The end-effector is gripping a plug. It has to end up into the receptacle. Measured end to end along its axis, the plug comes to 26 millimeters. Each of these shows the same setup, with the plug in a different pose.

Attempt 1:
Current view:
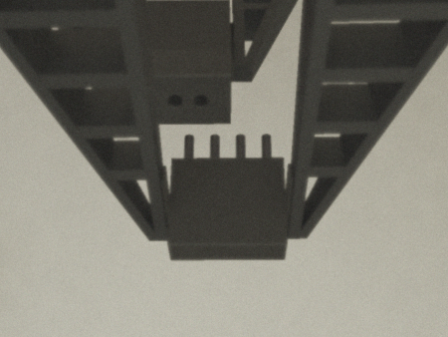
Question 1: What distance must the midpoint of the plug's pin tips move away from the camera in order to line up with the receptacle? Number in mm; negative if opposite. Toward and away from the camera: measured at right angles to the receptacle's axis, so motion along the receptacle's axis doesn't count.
-2.2

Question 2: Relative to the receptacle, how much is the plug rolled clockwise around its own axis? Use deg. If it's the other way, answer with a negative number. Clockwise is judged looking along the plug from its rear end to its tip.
-1

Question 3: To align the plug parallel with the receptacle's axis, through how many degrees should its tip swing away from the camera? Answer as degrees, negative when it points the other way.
+9

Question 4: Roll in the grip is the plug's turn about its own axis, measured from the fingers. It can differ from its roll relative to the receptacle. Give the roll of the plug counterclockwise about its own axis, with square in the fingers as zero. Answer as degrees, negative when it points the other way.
0

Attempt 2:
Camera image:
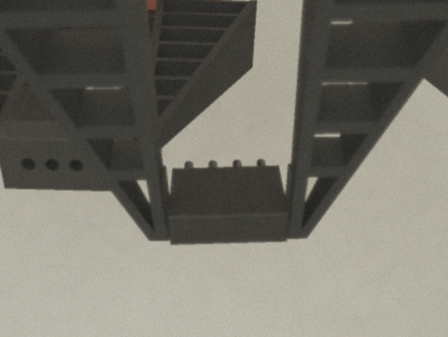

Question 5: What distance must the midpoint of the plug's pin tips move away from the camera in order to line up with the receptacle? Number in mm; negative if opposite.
+7.9

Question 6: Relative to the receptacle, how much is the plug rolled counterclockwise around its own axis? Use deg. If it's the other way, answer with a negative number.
+3

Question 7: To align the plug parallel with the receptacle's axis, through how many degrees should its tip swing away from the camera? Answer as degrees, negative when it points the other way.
-2

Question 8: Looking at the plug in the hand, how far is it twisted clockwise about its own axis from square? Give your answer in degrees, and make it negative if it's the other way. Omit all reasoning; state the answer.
0

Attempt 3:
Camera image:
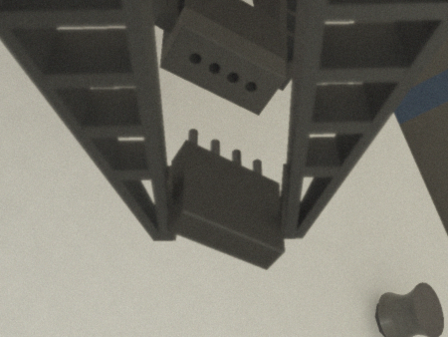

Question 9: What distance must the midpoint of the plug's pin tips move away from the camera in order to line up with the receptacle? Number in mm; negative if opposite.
+2.3

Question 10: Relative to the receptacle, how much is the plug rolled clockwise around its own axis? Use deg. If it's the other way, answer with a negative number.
+1

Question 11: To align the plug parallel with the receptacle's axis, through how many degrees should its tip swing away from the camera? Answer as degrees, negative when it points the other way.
0

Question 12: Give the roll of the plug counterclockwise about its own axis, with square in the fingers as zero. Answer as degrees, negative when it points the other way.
-32

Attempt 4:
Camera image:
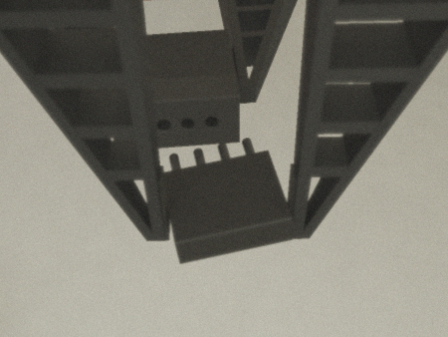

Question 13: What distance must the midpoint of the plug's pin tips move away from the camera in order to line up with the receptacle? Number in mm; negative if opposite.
+0.2

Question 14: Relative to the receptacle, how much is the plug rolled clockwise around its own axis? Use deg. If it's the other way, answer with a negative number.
-5

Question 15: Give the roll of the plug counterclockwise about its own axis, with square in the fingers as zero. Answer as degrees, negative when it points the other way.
+5

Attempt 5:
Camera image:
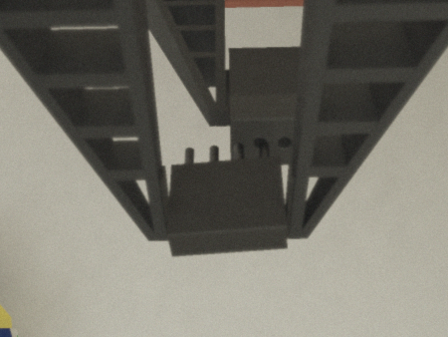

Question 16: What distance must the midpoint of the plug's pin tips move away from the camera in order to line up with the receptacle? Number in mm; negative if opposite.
+2.0

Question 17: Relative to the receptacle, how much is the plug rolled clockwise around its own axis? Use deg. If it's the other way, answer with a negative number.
-5

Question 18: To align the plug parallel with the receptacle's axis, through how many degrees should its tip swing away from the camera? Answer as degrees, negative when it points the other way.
0

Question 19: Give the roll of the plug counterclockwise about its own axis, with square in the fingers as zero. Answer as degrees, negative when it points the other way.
+5

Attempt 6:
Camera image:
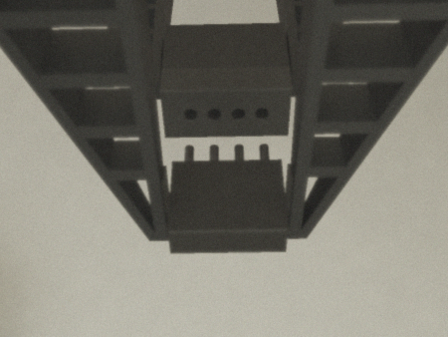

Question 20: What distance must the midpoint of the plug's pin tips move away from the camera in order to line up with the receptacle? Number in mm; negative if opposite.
0.0

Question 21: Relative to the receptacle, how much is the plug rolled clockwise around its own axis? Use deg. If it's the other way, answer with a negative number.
0

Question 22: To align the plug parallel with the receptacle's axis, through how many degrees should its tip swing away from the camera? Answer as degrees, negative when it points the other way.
0

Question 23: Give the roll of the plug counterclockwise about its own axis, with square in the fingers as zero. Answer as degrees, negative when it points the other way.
0

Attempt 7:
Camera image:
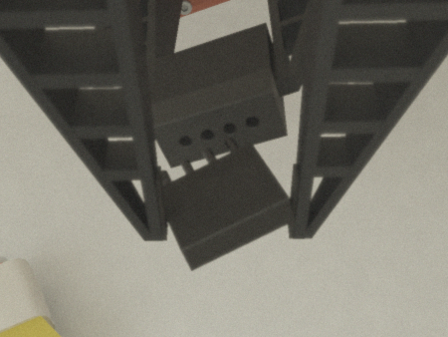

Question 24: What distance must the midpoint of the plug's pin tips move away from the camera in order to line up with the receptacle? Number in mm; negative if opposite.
+0.5

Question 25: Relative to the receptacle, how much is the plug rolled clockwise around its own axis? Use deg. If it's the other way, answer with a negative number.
+2

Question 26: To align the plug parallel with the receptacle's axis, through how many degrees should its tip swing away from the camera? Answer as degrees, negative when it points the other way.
-7

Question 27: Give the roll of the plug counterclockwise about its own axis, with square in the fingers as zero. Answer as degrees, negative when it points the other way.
+17

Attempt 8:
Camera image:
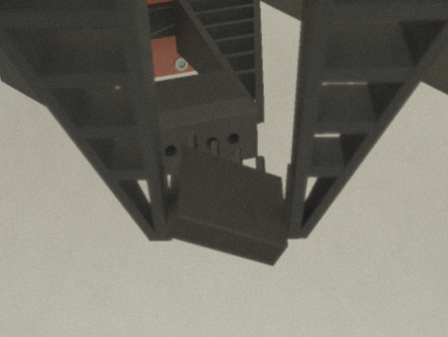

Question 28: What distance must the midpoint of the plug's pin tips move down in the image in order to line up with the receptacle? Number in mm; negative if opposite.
+7.8

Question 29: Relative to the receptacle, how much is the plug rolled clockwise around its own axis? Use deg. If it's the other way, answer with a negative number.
+24

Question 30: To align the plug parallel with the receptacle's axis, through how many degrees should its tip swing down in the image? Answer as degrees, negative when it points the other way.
+12

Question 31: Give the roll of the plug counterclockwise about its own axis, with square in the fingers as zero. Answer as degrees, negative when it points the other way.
-24
